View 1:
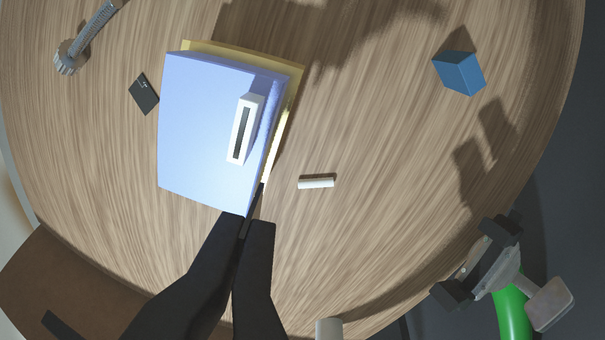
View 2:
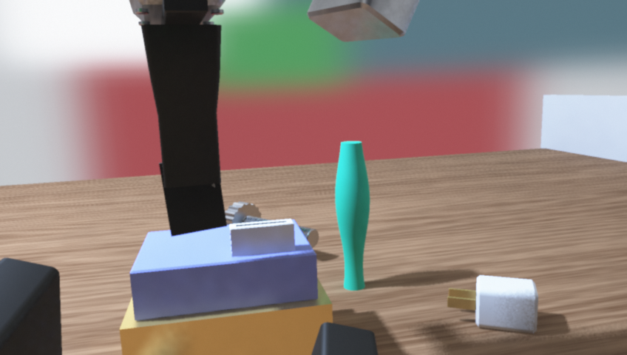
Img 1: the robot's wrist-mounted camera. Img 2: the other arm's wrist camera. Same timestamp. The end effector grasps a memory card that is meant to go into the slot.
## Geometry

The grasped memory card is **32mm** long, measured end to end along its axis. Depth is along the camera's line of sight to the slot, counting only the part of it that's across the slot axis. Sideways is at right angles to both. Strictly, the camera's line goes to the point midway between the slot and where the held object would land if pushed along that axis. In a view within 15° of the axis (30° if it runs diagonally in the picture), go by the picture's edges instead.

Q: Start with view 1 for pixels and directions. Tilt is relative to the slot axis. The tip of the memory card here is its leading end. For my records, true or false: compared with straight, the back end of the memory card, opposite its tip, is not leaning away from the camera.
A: False
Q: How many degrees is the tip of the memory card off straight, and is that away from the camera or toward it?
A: 5°, toward the camera
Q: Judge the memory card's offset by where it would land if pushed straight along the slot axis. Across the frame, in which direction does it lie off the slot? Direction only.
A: right
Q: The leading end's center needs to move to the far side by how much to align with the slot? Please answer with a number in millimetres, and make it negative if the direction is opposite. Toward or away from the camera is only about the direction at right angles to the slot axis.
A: -25.4
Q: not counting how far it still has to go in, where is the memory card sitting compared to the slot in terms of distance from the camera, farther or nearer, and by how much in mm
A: farther, 25.4 mm
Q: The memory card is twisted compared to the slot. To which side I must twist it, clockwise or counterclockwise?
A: Clockwise
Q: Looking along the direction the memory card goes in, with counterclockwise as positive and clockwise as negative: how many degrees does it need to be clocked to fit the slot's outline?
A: -6°
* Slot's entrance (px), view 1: (240, 134)
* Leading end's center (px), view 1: (259, 201)
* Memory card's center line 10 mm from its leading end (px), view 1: (254, 216)
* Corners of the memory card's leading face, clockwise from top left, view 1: (260, 181), (264, 182), (259, 218), (255, 217)
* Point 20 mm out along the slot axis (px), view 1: (224, 155)
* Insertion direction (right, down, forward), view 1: [0.05, -0.47, 0.88]
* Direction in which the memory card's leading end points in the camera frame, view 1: [0.10, -0.53, 0.84]
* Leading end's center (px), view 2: (199, 230)
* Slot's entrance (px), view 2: (261, 223)
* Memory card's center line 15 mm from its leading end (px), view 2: (194, 197)
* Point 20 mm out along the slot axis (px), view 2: (259, 182)
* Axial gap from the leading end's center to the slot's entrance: 3.7 mm
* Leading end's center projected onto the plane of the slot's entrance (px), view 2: (200, 239)
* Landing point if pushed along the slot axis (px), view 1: (261, 197)
